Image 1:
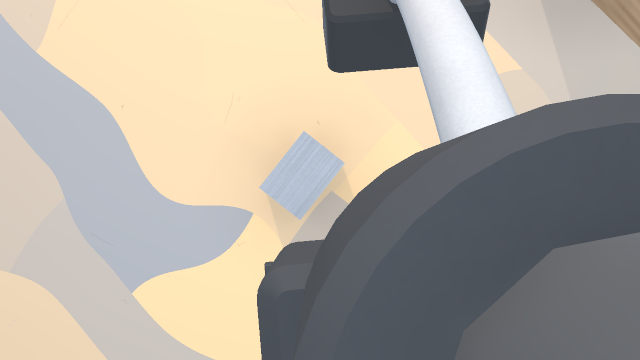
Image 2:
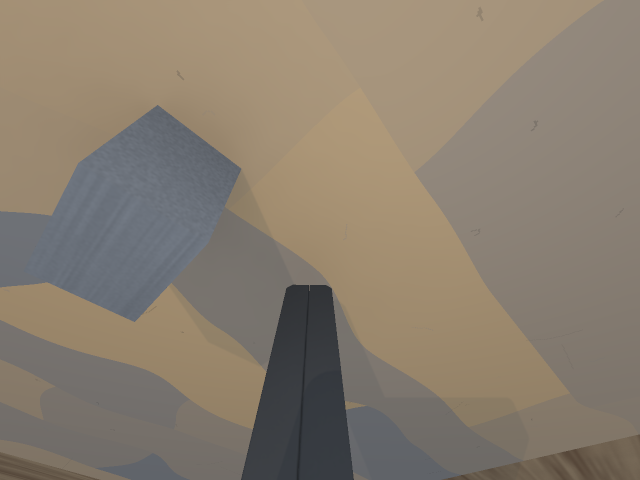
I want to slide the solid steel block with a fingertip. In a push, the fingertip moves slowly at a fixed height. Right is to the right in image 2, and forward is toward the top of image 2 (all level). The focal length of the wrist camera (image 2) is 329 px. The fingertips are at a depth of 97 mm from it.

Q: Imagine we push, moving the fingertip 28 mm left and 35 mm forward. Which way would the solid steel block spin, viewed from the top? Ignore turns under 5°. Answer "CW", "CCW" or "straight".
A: CCW

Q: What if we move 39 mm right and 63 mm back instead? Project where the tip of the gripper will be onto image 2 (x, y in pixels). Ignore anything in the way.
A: [406, 396]

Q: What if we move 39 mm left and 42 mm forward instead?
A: [124, 155]
